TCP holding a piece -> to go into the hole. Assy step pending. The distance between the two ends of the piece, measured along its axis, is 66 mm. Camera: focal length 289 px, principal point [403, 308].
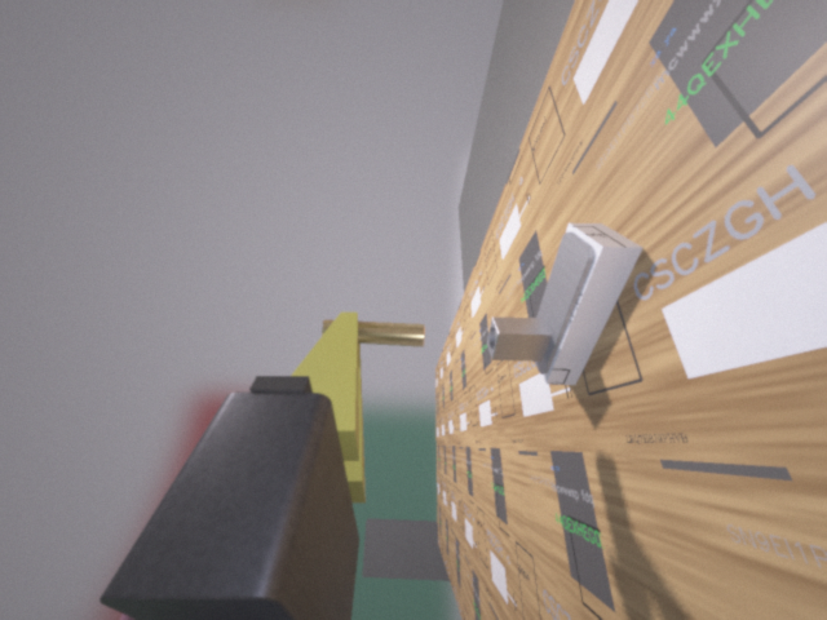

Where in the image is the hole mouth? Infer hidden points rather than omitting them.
[492, 338]
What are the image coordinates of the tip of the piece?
[424, 336]
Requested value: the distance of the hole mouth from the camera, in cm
18.6 cm
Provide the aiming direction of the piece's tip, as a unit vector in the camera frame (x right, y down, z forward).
[0.99, 0.04, -0.13]
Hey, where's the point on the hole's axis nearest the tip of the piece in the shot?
[424, 336]
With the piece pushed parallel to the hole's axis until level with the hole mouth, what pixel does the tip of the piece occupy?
[488, 338]
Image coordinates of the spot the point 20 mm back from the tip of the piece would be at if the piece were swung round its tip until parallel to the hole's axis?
[393, 335]
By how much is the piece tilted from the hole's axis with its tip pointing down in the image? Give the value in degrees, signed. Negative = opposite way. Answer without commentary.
1
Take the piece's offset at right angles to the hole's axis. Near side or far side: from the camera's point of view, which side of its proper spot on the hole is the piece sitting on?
Far side
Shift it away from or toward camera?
Toward
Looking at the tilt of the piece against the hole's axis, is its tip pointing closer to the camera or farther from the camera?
closer
